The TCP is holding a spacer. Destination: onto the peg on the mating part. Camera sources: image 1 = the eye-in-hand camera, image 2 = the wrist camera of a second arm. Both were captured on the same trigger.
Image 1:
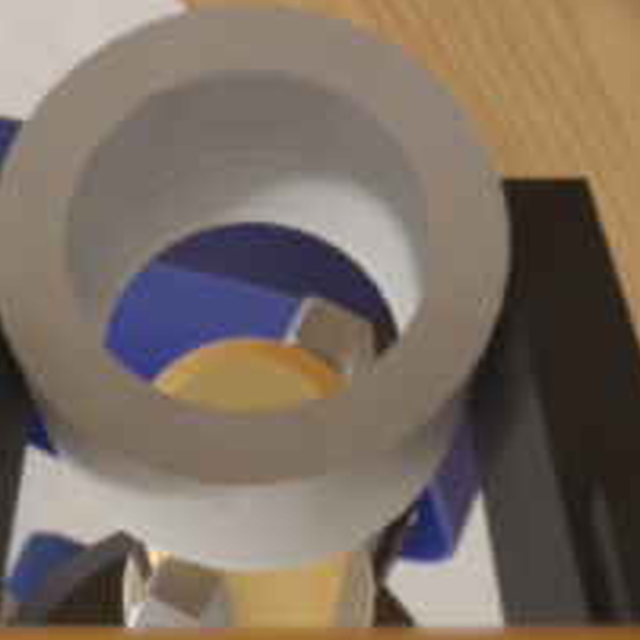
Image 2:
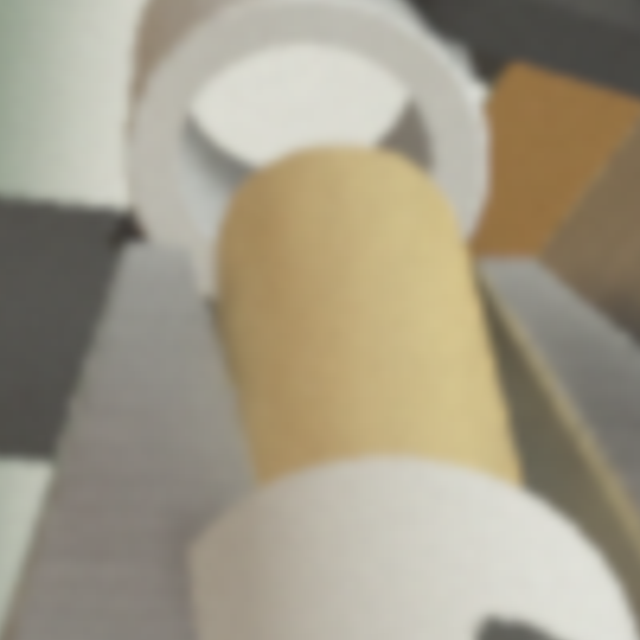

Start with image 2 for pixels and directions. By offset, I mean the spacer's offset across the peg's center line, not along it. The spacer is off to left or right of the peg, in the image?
Left
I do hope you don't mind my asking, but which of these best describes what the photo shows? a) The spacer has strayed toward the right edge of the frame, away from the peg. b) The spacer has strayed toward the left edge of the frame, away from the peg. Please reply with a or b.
b
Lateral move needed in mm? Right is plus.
1.4 mm
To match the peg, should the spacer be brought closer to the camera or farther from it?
Farther
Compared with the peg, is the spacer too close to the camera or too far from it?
Too close
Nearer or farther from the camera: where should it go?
farther
